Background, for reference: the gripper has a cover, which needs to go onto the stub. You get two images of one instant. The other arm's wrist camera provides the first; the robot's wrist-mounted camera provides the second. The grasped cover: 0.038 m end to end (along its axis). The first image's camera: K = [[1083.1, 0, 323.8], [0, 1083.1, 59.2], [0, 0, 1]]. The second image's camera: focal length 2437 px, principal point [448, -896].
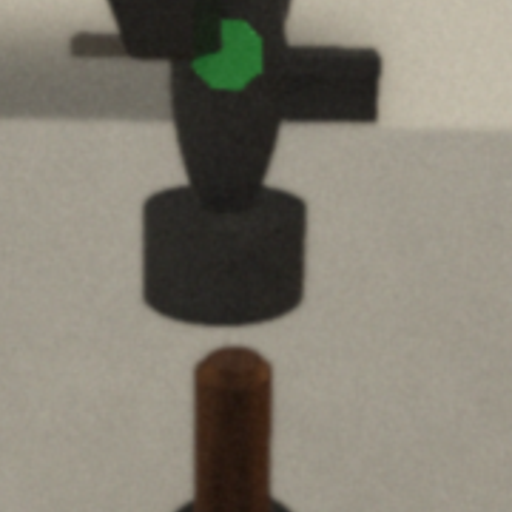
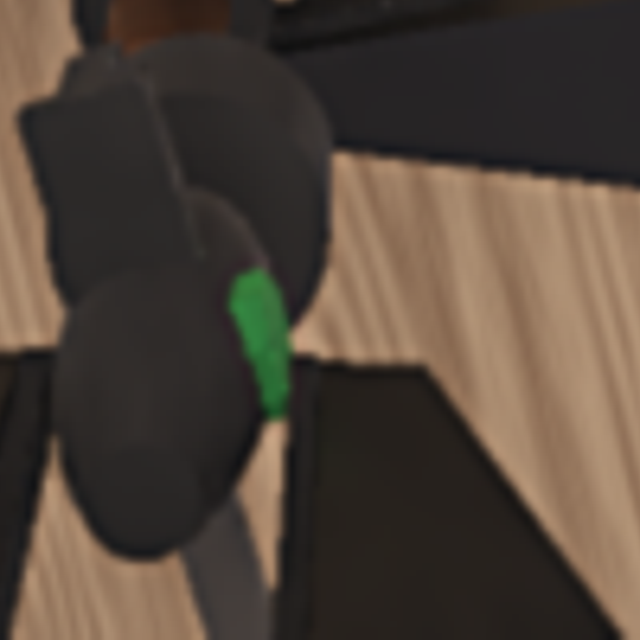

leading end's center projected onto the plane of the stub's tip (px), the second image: [205, 111]
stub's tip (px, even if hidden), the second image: [154, 112]
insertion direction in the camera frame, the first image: [-0.02, 0.98, 0.19]
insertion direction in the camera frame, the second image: [-0.06, 0.01, 1.00]
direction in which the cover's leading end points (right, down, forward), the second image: [-0.03, 0.02, 1.00]
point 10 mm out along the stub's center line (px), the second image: [144, 176]
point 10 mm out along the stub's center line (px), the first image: [234, 271]
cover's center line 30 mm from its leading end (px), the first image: [230, 11]
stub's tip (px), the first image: [233, 357]

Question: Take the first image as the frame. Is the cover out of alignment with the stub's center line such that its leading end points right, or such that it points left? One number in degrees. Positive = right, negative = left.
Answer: -1
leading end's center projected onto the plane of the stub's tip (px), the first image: [223, 371]

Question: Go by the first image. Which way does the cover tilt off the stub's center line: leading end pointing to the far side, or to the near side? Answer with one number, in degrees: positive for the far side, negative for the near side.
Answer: -1
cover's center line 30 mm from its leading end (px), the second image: [157, 413]
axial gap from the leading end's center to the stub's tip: 9 mm

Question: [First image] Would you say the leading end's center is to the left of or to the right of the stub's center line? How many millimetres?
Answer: left, 1 mm

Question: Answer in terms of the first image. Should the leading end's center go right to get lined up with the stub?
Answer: yes

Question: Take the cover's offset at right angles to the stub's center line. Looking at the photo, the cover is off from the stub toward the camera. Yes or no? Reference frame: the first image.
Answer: Yes

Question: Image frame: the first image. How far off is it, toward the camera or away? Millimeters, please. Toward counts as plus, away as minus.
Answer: +3 mm
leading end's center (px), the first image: [223, 295]
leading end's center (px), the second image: [200, 166]

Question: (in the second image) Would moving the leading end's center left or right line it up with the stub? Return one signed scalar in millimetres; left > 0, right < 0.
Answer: 3

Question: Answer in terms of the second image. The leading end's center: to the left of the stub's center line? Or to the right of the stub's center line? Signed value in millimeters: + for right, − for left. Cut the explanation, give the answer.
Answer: 3

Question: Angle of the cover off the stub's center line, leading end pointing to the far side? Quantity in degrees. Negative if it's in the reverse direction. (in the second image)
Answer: 0
